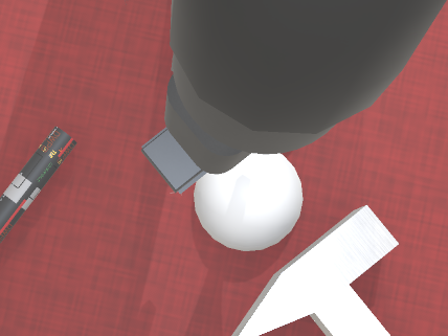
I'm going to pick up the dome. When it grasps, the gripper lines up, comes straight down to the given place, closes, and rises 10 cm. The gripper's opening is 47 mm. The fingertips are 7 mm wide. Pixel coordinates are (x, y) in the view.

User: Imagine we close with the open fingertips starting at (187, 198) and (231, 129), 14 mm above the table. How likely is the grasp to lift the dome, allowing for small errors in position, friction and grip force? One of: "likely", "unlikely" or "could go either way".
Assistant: unlikely
